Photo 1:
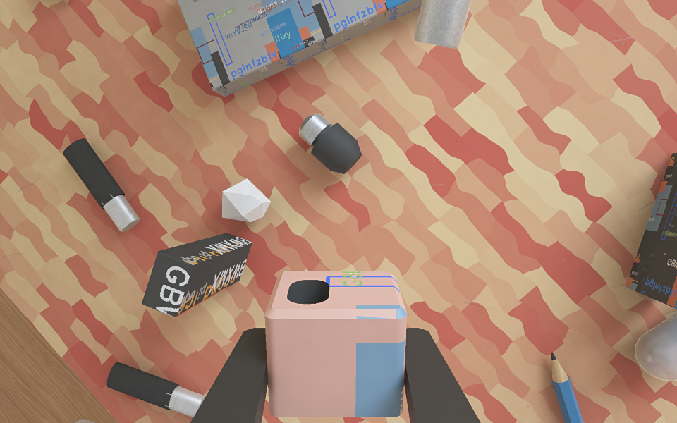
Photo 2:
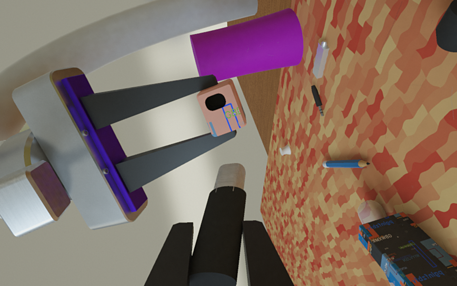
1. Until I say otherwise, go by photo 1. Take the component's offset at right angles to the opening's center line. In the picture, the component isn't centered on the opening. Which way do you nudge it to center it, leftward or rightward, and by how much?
Leftward, 27.5 mm

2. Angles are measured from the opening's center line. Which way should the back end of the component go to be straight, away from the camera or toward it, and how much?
Away from the camera, 10 degrees.

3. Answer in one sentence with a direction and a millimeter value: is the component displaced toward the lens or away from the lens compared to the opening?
It is displaced 4.0 mm away from the lens.

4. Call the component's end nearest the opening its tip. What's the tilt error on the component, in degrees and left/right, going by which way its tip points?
11° left
